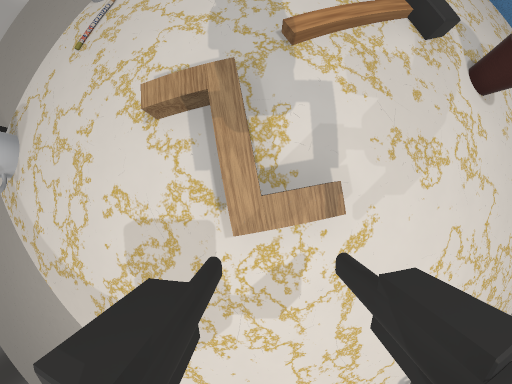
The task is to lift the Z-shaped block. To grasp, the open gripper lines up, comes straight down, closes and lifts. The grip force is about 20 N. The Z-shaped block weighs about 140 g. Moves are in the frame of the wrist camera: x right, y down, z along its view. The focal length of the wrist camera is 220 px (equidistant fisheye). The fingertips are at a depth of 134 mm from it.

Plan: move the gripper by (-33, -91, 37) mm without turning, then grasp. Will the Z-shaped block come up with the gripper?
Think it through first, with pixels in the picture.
Open fingertips: (188, 141) and (280, 137)
Their height above the table: 26 mm
Way in: clear.
The fingers overlap it by 7 mm from their tips.
Width at the pads: 27 mm
Once gripped, the pads press on it about 10° from head-on.
Weight: about 140 g
Center of mass: (235, 143), 2 mm horizontally from the middle of where it's gripped
The pads can hold that.
Answer: Yes.
